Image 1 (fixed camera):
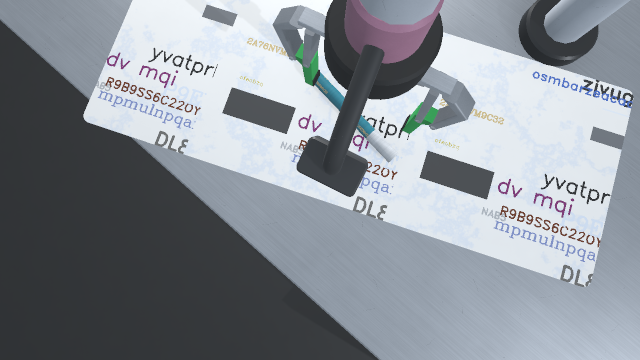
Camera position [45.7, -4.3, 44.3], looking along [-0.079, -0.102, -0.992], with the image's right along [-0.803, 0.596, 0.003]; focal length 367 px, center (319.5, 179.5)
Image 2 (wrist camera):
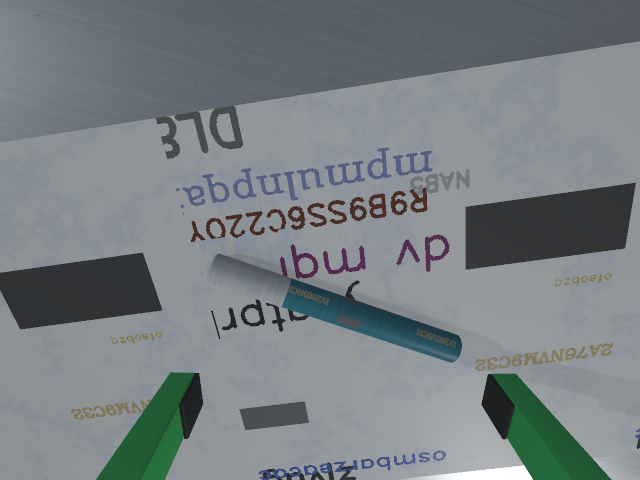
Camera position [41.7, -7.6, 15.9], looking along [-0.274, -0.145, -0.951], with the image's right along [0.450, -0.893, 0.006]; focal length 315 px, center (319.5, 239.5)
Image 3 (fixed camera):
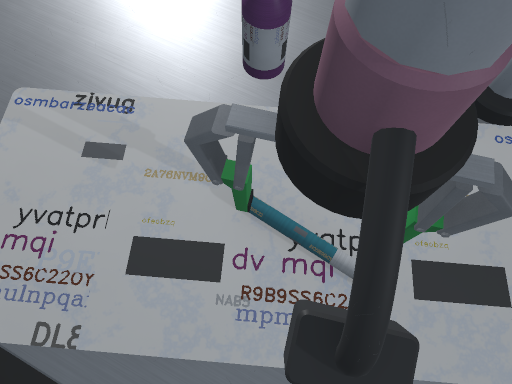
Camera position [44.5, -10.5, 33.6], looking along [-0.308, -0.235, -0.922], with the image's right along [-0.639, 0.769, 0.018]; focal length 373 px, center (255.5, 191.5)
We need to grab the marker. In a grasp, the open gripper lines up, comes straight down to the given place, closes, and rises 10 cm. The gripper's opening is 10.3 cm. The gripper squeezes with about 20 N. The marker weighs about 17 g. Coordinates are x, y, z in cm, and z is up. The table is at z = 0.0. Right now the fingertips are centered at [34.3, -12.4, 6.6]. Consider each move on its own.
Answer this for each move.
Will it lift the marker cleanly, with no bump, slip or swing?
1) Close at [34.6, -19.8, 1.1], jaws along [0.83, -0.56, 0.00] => No.
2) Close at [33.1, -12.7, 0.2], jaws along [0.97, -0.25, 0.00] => Yes.
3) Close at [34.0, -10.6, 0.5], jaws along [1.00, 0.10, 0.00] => Yes.
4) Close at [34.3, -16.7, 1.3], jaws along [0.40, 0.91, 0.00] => No.
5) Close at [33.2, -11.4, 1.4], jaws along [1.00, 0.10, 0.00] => No.
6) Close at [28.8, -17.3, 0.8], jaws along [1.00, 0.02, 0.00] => No.
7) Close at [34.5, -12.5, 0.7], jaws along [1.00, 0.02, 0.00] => Yes.
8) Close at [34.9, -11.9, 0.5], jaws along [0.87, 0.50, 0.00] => Yes.
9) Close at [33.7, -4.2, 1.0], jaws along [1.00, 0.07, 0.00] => No.
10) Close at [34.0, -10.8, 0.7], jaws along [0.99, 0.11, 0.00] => Yes.
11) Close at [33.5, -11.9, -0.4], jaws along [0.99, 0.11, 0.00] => No.
